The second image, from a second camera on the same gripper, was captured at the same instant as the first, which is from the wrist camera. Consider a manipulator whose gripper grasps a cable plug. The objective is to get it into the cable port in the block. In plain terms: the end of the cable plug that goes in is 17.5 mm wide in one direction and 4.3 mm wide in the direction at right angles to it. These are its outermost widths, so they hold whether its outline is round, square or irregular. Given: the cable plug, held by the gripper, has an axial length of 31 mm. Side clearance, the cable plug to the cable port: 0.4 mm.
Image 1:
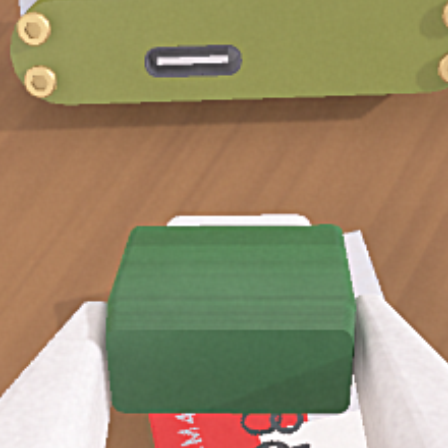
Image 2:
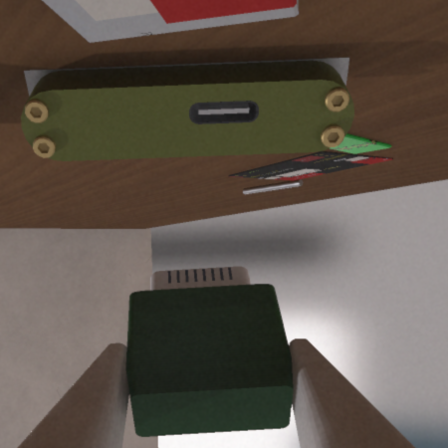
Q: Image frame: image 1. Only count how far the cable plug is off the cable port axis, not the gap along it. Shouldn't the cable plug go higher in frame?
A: Yes

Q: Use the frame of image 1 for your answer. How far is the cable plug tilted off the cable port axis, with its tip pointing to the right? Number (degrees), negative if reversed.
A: +3

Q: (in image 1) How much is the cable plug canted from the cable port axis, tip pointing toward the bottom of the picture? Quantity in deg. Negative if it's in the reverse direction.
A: 0
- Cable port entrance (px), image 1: (193, 61)
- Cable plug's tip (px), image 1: (238, 231)
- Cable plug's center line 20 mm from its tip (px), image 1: (232, 312)
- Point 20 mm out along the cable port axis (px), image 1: (190, 88)
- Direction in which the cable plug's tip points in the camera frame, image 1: [0.06, -0.45, 0.89]
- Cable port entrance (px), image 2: (223, 112)
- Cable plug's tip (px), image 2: (199, 277)
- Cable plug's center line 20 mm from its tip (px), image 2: (207, 356)
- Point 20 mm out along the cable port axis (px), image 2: (227, 144)
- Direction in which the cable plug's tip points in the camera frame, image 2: [-0.04, -0.65, 0.75]
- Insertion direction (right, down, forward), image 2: [0.00, -0.66, 0.75]
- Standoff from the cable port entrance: 77.5 mm
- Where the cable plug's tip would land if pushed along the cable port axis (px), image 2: (197, 106)
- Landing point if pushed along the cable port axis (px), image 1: (230, 69)

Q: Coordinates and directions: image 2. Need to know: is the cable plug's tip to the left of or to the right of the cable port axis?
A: Left
